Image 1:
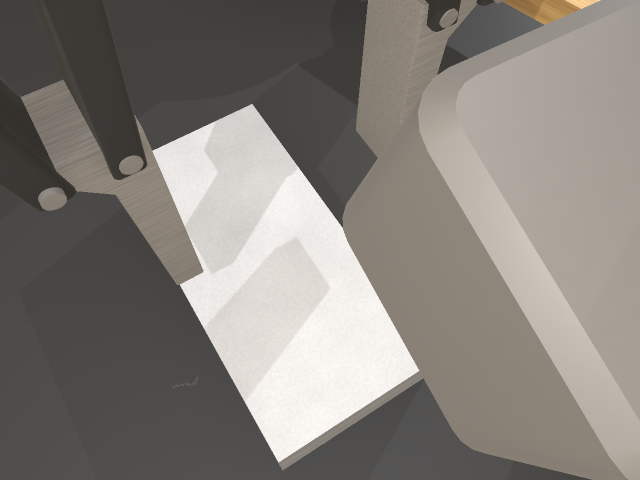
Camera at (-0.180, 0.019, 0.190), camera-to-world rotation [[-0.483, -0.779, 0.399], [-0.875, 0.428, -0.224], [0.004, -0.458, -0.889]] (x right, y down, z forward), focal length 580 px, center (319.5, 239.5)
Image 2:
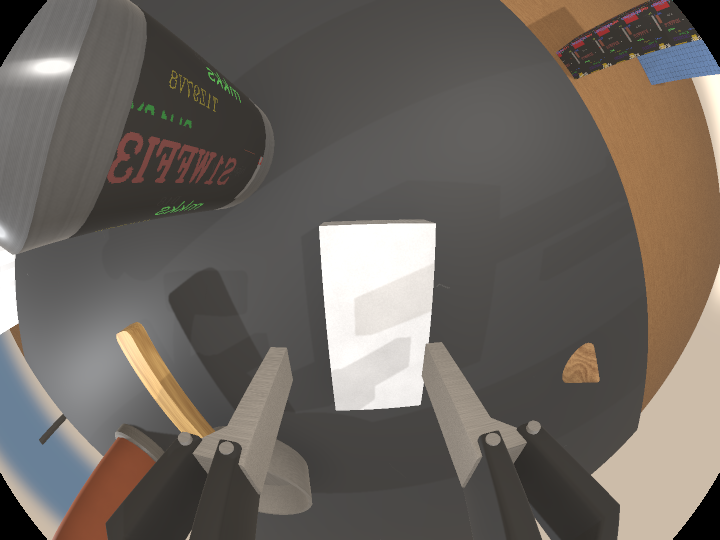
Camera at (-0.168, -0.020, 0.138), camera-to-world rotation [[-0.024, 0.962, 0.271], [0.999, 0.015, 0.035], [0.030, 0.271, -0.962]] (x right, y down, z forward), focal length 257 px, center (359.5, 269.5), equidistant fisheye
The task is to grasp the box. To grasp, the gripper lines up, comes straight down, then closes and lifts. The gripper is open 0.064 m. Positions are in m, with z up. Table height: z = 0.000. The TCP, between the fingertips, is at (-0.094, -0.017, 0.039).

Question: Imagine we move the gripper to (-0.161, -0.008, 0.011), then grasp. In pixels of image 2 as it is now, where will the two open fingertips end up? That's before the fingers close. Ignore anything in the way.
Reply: (310, 217) and (436, 215)

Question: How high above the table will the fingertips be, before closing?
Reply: 0.011 m

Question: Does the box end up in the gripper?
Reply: Yes

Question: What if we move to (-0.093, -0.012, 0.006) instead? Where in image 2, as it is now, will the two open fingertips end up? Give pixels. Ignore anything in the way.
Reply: (310, 332) and (417, 329)

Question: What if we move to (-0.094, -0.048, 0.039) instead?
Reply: (231, 359) and (357, 362)

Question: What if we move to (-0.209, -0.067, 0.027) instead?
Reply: (192, 127) and (319, 105)

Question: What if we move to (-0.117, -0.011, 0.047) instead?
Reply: (293, 333) and (447, 327)

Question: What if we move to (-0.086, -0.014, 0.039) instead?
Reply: (296, 377) and (425, 372)

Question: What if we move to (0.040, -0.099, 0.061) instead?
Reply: (213, 492) and (287, 507)
